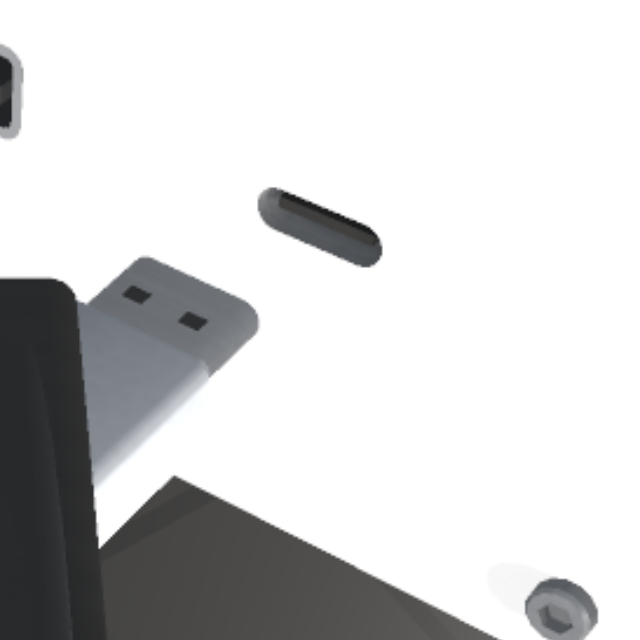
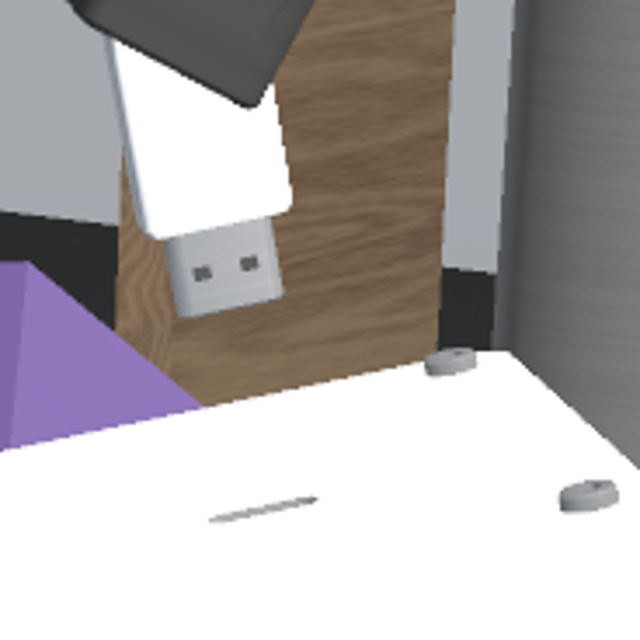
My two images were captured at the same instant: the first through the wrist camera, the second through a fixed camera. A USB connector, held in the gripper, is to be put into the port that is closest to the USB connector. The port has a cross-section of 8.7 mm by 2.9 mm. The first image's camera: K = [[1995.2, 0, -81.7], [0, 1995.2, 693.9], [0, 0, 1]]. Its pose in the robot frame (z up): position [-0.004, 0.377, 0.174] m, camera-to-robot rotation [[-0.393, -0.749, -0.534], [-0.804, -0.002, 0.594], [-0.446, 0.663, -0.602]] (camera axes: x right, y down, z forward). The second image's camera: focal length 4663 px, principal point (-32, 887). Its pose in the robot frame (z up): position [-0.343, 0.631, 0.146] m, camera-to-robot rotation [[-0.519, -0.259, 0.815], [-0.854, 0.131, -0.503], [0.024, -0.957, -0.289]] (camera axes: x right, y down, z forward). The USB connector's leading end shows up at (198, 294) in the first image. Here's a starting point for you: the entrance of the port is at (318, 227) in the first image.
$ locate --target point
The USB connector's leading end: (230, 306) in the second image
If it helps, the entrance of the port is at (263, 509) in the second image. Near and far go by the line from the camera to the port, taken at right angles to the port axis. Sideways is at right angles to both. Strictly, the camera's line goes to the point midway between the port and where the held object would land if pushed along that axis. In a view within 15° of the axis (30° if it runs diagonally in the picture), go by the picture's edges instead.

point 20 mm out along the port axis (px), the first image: (129, 391)
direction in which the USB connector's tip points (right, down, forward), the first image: [0.63, -0.62, 0.47]
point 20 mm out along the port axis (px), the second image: (217, 254)
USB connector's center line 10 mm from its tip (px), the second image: (208, 179)
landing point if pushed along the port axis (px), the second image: (265, 496)
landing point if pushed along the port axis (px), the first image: (340, 173)
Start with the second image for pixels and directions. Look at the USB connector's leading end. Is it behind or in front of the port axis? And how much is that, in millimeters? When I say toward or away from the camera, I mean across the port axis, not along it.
4.1 mm behind
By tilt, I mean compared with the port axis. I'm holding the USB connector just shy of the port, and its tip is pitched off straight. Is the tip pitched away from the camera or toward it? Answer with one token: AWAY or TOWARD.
AWAY
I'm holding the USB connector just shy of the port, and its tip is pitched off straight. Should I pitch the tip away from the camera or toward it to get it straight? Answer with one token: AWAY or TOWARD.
TOWARD
